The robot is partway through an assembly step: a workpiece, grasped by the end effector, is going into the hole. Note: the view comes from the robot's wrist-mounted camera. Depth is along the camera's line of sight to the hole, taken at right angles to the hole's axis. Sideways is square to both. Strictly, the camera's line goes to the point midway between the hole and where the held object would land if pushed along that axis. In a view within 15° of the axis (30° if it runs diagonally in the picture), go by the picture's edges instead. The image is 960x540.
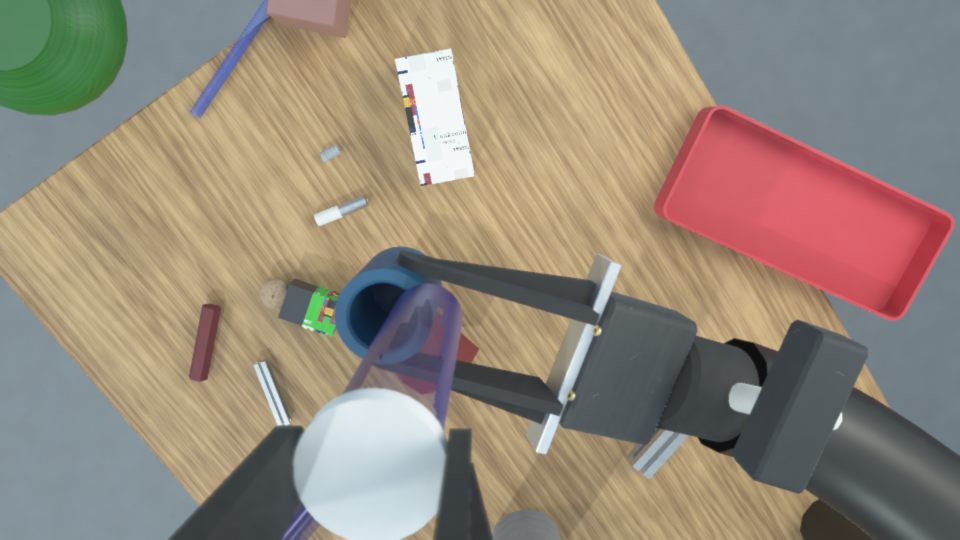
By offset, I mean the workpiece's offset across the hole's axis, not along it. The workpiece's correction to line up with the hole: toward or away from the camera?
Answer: Away
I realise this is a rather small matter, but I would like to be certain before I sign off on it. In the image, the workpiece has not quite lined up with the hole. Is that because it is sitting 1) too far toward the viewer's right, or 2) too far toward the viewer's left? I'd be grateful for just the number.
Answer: 1
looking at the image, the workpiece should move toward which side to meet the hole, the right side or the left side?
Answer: the left side
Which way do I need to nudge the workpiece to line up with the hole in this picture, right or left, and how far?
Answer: Left, 17 mm
